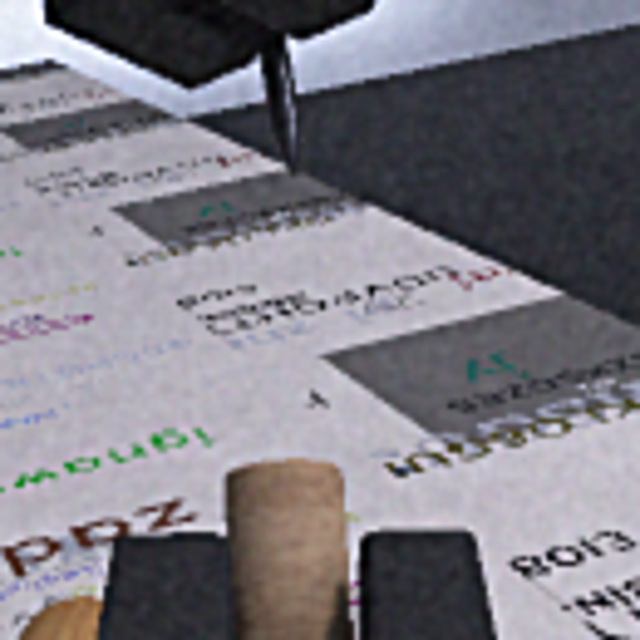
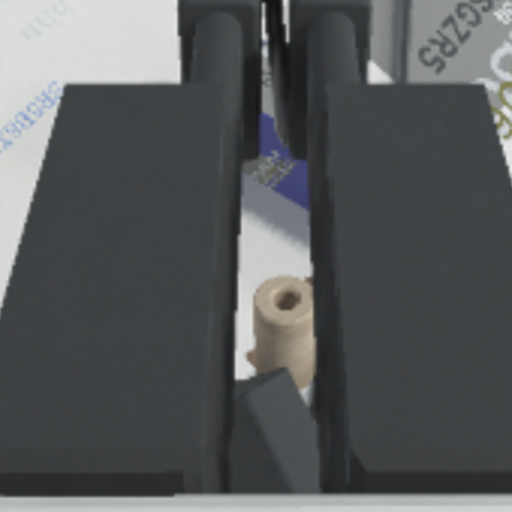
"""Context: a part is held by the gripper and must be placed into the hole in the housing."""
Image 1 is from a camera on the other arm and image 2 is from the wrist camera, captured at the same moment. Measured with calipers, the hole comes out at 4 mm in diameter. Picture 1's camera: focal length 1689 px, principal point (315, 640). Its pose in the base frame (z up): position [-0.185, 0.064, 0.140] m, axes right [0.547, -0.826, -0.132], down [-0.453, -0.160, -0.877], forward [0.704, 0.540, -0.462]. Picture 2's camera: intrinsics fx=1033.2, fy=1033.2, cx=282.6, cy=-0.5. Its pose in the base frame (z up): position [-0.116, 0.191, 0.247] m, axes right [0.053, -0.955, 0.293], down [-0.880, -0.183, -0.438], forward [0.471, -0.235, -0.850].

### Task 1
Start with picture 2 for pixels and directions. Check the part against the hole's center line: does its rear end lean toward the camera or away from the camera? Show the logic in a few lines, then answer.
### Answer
If it were straight, the part would be seen about 50° from end-on
It's seen about 46° from end-on
Its rear end leans 50 - 46 = 4° toward the camera, so its tip points away from the camera
Final answer: Toward
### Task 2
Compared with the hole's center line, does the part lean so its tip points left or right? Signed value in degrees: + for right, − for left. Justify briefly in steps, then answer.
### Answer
Tip at (286, 148)
20 mm back along its center line: (276, 42)
If it were straight, that would be at (286, 36)
The difference has a component of 10.0 px left
At about 7.33 px/mm, that's 10.0 / 7.33 = 1.4 mm
Its rear end leans asin(1.4 / 20) = 4° that way, so its tip points right
Final answer: +4
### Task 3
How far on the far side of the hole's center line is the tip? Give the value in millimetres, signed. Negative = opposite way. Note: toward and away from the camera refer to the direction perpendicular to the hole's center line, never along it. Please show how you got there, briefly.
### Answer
Picture 2: tip at (286, 148), hole at (285, 298)
Picture 1: tip at (295, 177), hole at (282, 471)
Let g be the gap along the axis, d the offset away from picture 2's camera, and s the offset to the right in picture 2
s ≈ 0.0 mm
In picture 2 it looks 21.1 mm out along the axis: 0.67 g + 0.74 d = 21.1
In picture 1 it looks 25.4 mm out along the axis: 0.98 g - 0.17 d + 0.14 s = 25.4
Solving: g = 26.7 mm, d = 4.4 mm
Final answer: +4.4
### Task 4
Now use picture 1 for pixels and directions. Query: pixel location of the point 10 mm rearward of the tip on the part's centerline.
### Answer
(276, 69)
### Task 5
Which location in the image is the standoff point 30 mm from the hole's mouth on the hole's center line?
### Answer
(260, 128)
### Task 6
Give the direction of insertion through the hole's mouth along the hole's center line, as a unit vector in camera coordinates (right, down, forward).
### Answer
[0.07, 0.99, -0.12]
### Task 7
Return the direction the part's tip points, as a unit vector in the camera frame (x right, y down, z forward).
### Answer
[0.16, 0.98, -0.10]
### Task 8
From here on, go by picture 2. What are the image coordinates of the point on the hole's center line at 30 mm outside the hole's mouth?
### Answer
(286, 151)
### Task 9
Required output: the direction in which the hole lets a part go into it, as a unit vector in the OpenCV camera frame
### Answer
[0.00, 0.85, 0.53]
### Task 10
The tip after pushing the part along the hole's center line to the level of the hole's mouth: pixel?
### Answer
(285, 277)
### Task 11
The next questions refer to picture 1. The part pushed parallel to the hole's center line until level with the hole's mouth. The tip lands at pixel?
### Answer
(315, 478)
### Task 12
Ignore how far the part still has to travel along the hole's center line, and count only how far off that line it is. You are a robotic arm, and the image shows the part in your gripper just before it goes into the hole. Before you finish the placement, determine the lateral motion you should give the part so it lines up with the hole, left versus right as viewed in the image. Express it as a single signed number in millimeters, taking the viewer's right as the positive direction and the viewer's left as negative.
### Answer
-2.7 mm
